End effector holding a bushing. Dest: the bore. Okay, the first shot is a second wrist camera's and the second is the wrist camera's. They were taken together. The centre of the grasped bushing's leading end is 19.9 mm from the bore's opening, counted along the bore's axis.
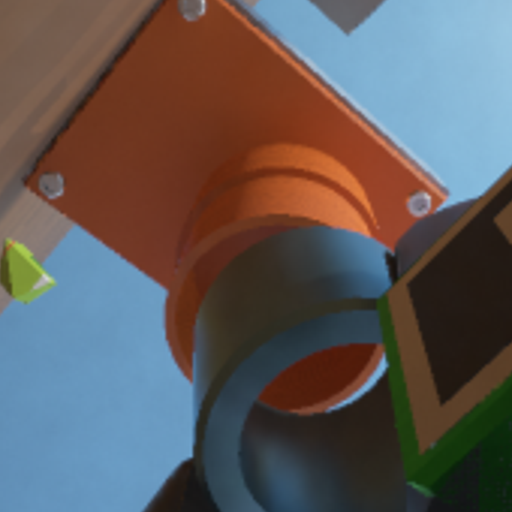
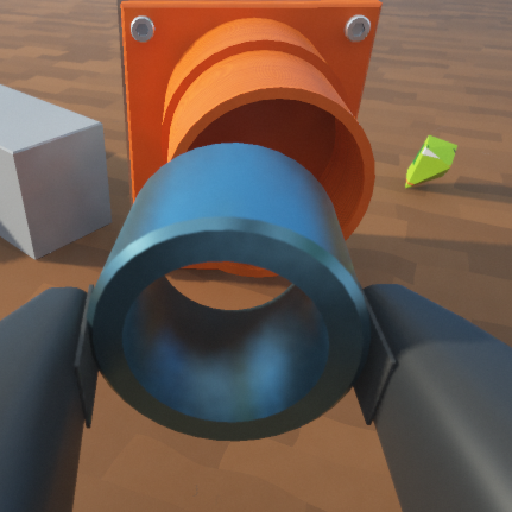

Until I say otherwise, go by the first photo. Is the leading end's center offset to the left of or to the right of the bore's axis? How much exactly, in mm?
Right, 5.8 mm
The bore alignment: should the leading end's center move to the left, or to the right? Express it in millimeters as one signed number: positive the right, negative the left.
-5.8
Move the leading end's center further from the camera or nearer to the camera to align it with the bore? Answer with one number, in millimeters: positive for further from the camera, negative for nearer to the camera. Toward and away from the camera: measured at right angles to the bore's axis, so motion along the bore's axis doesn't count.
+6.9
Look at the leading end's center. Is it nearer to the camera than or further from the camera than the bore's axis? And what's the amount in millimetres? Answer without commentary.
Nearer, 6.9 mm
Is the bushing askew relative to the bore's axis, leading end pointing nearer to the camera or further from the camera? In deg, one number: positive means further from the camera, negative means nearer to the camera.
+1
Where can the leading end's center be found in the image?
(313, 339)
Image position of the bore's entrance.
(279, 322)
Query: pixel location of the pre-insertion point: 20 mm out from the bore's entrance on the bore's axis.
(277, 378)
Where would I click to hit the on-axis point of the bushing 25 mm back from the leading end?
(346, 429)
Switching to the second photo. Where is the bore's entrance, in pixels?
(268, 194)
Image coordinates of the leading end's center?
(229, 247)
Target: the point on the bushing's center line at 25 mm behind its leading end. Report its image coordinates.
(223, 335)
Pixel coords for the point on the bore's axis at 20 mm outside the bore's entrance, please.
(281, 247)
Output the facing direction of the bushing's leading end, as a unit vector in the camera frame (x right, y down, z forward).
[0.12, -0.55, 0.82]
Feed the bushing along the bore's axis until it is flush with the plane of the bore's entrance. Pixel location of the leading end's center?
(224, 194)
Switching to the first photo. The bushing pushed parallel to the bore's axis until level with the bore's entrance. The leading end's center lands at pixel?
(310, 288)
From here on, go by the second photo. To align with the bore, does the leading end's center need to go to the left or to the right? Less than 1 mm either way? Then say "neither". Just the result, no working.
Right
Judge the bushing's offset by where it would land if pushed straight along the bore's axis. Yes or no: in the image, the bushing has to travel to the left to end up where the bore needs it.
No
